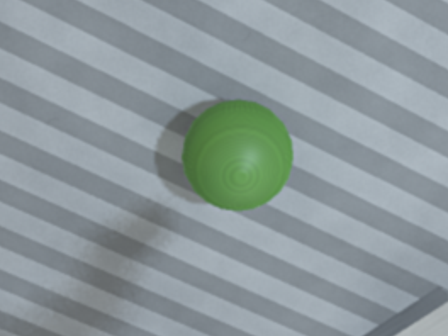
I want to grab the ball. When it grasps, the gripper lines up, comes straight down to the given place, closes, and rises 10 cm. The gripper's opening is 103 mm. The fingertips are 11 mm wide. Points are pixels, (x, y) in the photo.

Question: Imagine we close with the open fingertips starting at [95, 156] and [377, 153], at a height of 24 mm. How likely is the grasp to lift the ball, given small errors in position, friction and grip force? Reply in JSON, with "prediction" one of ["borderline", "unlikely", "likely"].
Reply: {"prediction": "likely"}
